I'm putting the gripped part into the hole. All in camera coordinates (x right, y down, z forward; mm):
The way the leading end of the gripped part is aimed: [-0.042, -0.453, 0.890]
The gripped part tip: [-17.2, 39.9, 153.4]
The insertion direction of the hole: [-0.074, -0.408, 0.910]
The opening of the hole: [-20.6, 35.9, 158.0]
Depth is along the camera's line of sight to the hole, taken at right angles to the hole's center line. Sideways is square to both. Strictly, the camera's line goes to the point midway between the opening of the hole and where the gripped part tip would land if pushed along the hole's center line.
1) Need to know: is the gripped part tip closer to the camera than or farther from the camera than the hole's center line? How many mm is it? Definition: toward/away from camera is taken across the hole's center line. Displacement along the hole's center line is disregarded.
Farther, 1 mm
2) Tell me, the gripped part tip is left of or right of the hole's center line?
Right
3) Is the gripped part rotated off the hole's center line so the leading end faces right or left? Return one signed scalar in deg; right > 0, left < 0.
2
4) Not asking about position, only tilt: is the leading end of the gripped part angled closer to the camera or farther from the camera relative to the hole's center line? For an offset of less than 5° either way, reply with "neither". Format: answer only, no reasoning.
neither
